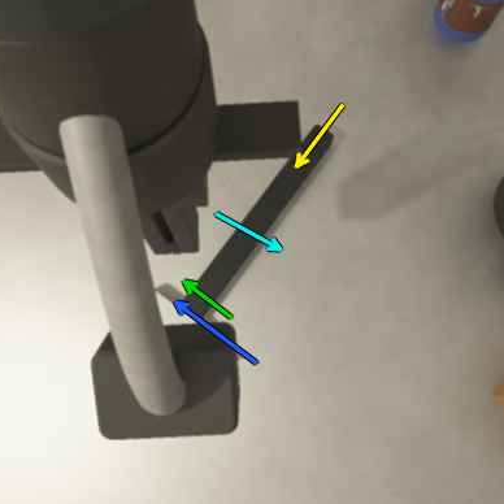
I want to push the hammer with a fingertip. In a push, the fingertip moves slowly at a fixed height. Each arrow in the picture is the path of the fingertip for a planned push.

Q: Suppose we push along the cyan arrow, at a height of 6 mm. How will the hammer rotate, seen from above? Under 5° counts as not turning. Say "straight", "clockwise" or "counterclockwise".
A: clockwise
